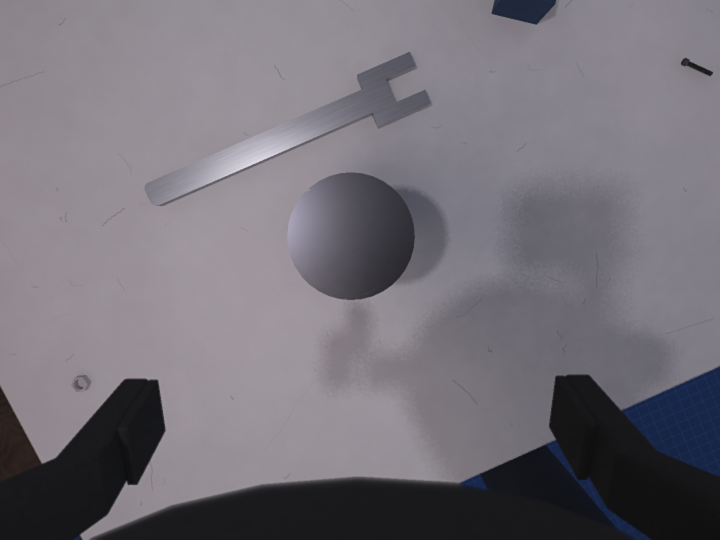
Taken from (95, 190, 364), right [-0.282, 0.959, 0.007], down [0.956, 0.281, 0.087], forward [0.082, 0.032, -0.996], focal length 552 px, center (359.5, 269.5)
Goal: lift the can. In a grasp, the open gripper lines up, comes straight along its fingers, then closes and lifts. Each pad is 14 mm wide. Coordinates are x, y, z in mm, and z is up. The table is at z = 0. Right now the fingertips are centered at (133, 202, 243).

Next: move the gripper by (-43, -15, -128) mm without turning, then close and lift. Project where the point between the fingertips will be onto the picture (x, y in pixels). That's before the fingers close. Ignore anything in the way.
(351, 211)

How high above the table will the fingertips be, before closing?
115 mm

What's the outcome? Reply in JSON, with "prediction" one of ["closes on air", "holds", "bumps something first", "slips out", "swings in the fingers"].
{"prediction": "holds"}

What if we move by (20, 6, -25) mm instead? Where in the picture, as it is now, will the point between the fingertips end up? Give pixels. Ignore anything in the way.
(358, 446)

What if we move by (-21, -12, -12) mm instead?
(334, 293)
